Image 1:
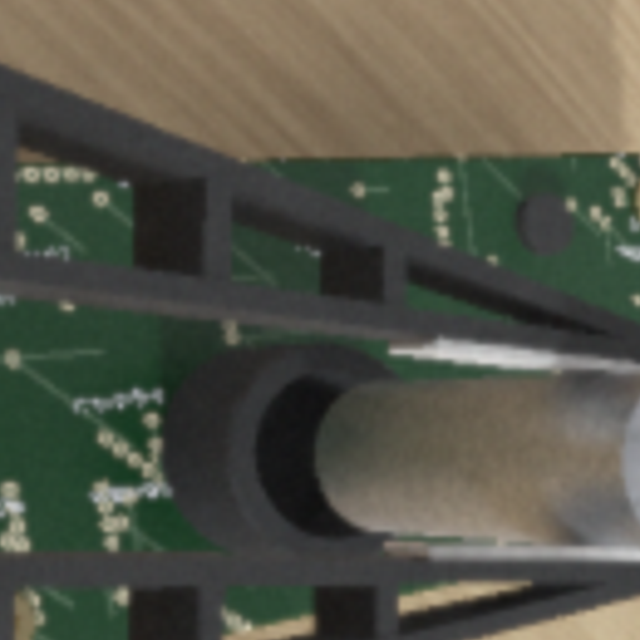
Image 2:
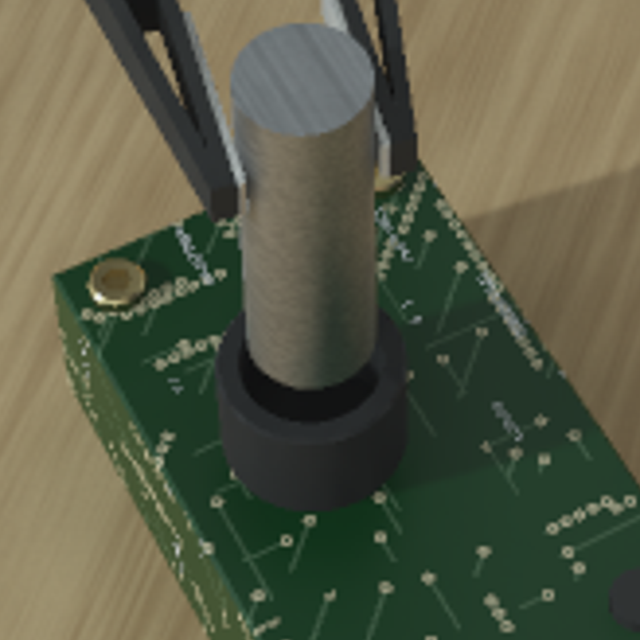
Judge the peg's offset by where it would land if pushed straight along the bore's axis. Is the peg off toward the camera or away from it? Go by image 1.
away
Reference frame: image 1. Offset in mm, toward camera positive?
-1 mm
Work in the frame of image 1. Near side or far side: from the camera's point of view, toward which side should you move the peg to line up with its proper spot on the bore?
Near side
